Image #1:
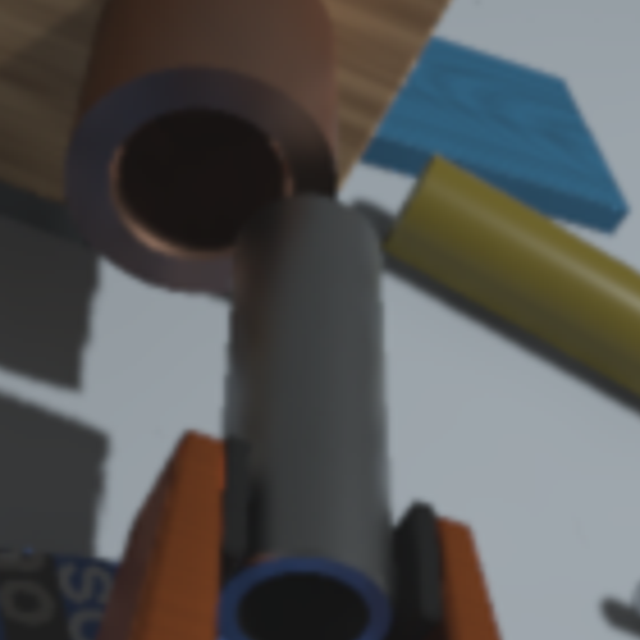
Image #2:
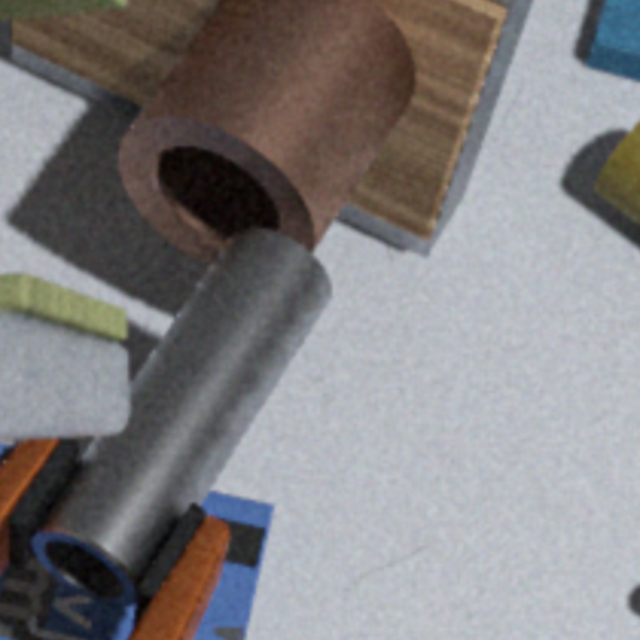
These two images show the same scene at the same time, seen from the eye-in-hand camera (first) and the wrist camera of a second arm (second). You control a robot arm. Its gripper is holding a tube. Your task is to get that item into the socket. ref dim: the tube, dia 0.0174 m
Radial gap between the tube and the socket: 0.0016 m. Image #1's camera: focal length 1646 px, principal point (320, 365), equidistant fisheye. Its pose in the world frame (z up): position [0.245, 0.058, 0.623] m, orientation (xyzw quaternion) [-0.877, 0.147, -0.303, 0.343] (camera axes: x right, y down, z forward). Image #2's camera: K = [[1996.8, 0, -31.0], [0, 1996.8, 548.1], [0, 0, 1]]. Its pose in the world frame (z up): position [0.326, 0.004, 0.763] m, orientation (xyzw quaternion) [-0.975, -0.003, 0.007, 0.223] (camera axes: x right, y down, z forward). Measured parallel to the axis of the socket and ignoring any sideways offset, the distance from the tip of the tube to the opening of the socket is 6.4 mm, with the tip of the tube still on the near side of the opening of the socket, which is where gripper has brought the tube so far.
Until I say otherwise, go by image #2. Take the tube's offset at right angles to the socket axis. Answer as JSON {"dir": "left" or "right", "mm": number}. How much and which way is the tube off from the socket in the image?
{"dir": "right", "mm": 13.5}

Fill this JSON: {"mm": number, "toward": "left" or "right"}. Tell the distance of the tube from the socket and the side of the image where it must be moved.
{"mm": 13.5, "toward": "left"}

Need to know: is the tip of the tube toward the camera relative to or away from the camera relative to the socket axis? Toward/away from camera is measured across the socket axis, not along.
toward

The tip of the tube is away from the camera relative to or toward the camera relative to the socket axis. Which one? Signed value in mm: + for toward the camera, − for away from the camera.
3.6

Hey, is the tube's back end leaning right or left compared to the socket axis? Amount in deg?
0.0°

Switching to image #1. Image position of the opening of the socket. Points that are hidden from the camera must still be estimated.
(200, 186)

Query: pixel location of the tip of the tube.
(307, 255)

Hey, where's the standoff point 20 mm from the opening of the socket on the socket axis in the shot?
(189, 287)

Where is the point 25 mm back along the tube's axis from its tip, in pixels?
(305, 393)

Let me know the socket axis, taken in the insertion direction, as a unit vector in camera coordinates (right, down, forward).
[0.00, -0.64, 0.77]

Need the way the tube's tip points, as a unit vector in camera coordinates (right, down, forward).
[0.00, -0.64, 0.77]

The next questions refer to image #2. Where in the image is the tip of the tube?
(278, 270)

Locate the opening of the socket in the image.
(214, 200)

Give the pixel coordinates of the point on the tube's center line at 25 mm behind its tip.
(195, 397)

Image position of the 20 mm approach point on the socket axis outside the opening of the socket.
(148, 297)

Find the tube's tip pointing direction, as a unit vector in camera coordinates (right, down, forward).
[0.52, -0.77, 0.37]

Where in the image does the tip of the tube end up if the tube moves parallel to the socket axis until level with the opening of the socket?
(298, 239)

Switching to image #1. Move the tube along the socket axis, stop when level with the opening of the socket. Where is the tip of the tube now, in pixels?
(307, 224)
